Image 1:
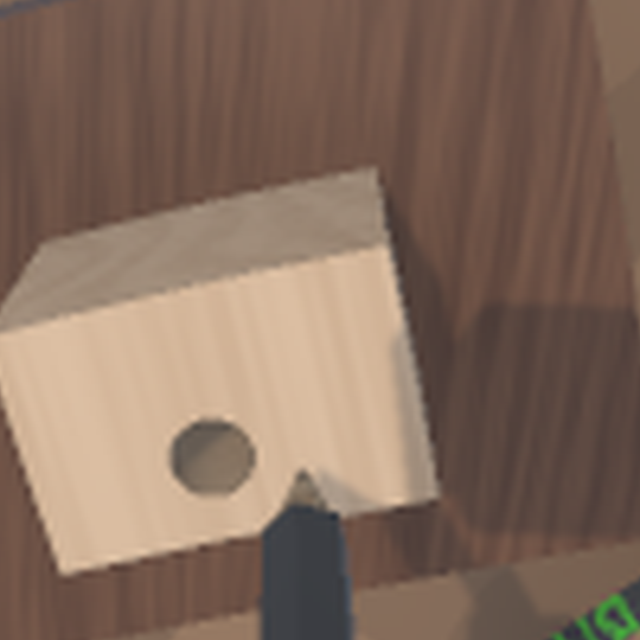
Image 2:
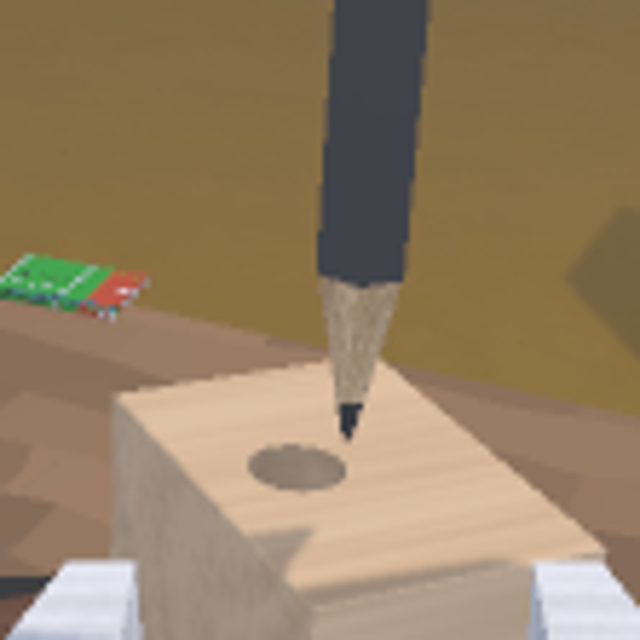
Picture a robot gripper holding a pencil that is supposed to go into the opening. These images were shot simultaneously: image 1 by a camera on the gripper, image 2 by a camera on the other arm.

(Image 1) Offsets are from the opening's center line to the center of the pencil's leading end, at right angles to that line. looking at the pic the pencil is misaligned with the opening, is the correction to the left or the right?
to the left
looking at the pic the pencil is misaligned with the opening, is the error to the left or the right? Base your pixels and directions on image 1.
to the right
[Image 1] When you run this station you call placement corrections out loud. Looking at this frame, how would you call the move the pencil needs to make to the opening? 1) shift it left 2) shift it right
1
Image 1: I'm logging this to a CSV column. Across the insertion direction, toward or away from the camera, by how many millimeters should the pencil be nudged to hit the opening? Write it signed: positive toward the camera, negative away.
-3
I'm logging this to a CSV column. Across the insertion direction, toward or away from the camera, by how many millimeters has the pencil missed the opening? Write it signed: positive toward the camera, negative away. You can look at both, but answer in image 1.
3
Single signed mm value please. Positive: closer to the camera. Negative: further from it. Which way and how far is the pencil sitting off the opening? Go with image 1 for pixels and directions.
3
